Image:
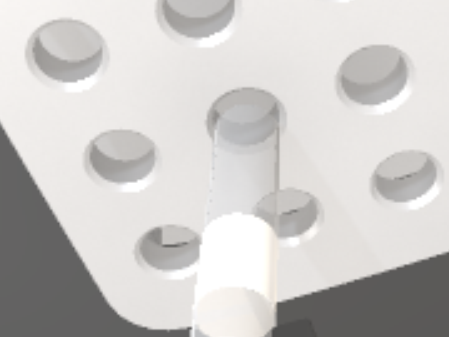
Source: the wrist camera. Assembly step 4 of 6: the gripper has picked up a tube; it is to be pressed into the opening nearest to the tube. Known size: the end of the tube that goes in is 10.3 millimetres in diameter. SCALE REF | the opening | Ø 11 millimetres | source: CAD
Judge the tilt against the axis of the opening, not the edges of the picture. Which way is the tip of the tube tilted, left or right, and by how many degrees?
Right, 6 degrees
